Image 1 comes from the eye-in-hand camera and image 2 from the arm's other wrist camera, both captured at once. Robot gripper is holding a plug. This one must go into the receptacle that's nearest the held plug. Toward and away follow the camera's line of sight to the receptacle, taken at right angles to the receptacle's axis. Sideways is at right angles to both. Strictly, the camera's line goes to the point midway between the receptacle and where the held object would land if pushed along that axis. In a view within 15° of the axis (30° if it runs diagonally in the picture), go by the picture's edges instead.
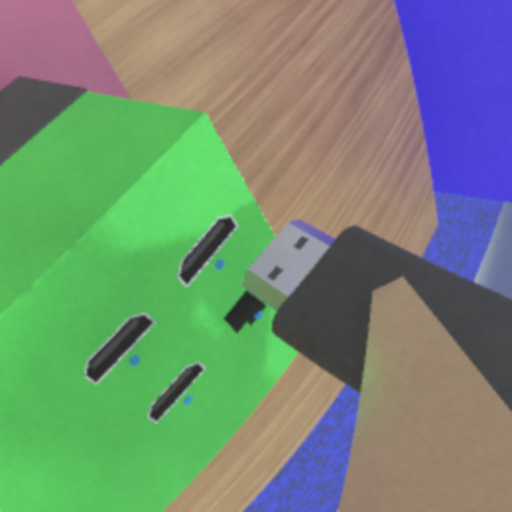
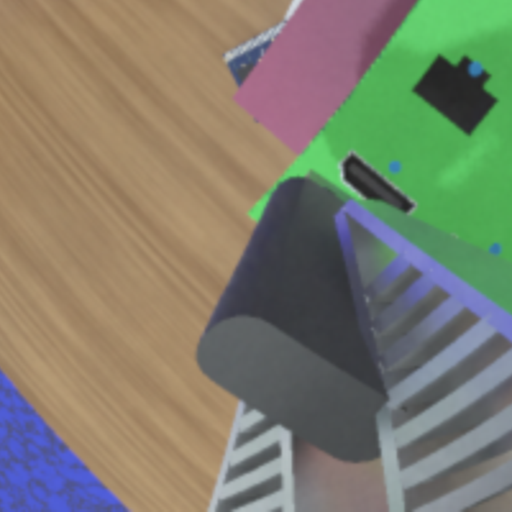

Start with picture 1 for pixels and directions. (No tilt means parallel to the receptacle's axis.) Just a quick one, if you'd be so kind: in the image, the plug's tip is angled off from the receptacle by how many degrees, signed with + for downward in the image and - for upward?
-11°
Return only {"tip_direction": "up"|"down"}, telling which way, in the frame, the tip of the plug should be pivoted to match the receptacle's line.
{"tip_direction": "down"}
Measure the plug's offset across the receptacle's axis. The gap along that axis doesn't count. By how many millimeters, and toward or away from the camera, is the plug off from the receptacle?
1 mm away from the camera.
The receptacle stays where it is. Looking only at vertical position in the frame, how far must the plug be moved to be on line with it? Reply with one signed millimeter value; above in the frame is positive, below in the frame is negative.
-4 mm
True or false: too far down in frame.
False
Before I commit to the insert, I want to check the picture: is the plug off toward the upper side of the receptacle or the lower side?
It's off toward the upper side in the picture.
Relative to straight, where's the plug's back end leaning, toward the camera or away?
It's leaning away from the camera.
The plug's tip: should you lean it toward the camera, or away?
away
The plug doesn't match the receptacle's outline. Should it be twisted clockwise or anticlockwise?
clockwise
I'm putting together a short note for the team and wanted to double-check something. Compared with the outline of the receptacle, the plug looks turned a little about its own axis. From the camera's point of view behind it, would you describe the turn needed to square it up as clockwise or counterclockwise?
Clockwise
